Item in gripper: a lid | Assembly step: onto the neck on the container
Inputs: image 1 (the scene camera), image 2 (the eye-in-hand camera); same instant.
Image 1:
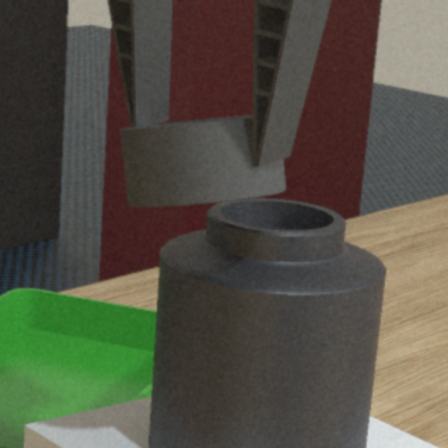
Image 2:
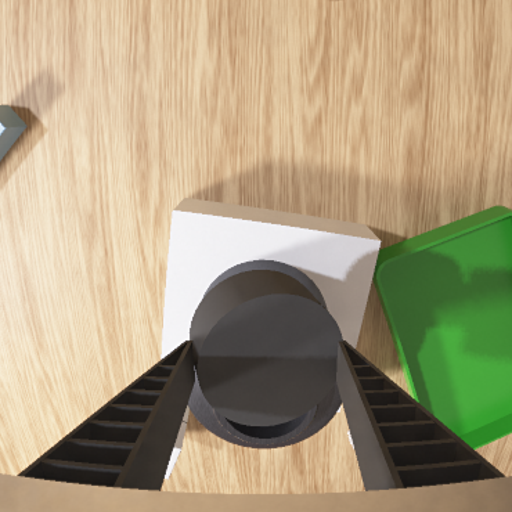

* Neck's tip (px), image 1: (277, 215)
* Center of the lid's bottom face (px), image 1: (206, 197)
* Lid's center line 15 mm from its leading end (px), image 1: (202, 153)
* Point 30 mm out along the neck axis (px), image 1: (284, 134)
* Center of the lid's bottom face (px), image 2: (256, 333)
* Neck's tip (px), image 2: (265, 404)
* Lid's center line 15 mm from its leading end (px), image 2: (265, 350)
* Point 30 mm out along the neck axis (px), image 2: (266, 444)
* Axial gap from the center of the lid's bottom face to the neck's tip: 13.4 mm
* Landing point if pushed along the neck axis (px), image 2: (256, 319)
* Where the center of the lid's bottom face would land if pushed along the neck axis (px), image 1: (204, 235)
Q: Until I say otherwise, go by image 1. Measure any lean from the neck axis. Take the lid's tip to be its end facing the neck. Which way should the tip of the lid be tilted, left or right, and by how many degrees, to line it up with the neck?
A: Left, 10 degrees
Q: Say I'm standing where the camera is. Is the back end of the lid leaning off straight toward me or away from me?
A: Away
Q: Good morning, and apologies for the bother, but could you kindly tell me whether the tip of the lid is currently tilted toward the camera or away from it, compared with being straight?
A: Toward
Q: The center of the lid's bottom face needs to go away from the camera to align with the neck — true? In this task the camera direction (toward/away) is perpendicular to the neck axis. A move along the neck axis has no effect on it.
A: Yes
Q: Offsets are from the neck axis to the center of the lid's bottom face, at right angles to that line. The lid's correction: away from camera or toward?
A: Away from the camera.
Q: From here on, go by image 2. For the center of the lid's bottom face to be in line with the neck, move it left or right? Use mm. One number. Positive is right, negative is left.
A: 3.4
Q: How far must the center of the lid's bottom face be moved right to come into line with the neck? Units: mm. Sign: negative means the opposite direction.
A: 3.4
